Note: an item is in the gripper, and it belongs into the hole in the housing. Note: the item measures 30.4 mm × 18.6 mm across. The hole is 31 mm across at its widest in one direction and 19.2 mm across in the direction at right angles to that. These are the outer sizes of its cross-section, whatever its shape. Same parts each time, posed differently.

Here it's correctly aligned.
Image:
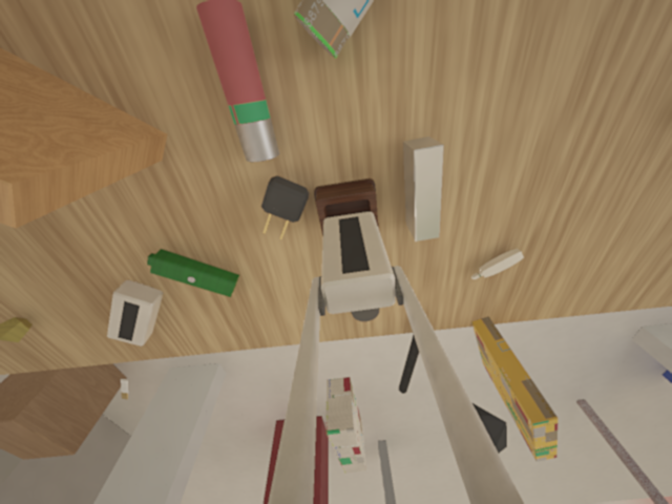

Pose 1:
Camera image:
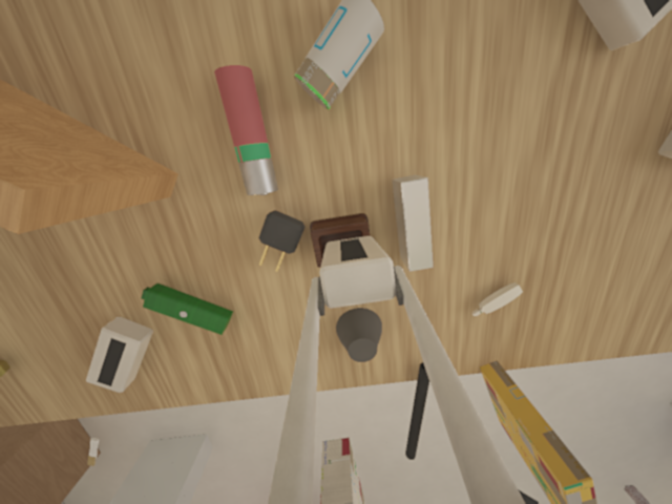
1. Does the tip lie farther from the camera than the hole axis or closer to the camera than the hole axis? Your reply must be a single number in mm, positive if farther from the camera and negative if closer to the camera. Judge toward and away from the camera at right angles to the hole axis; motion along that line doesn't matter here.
1

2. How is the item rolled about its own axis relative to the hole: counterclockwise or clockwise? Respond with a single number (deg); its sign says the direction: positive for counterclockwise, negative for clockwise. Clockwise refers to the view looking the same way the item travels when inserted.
0

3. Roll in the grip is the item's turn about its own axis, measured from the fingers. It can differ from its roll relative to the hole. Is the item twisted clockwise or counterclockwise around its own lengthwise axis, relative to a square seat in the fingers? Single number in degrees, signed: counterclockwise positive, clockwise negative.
0

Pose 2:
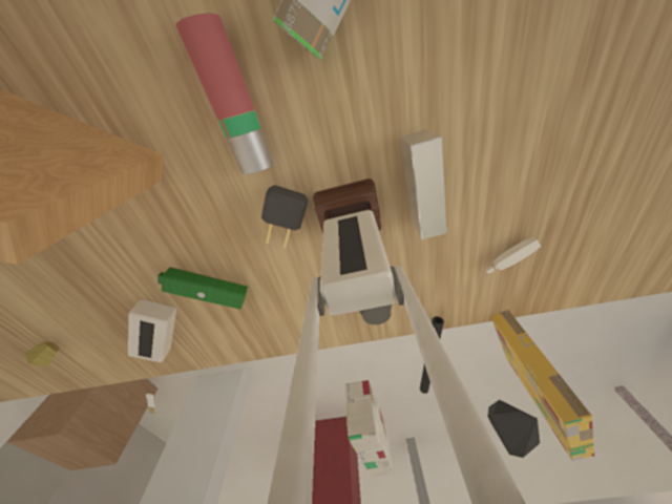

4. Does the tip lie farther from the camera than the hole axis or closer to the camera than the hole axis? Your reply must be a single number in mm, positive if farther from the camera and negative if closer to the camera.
0

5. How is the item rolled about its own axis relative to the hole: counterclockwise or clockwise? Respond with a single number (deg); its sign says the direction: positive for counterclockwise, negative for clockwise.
0

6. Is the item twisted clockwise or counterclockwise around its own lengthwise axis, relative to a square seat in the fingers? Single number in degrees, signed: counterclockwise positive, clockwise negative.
6

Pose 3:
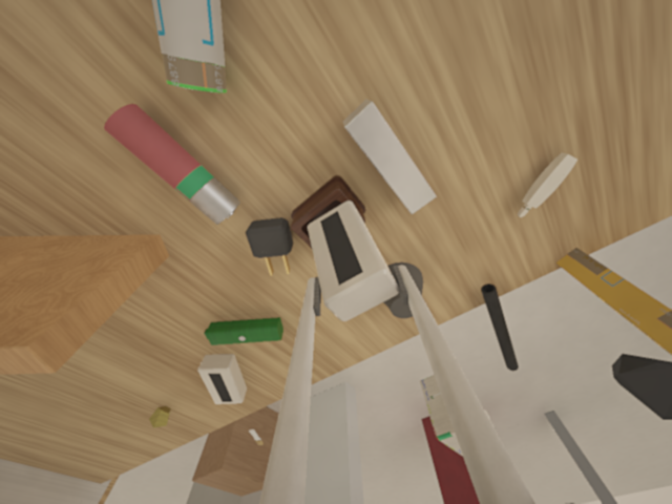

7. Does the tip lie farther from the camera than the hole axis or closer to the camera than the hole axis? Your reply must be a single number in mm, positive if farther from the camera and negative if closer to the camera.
-3

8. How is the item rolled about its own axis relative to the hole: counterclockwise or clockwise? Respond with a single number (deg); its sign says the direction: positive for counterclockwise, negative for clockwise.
-10

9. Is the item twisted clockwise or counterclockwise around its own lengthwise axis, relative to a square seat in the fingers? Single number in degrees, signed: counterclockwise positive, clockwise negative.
21
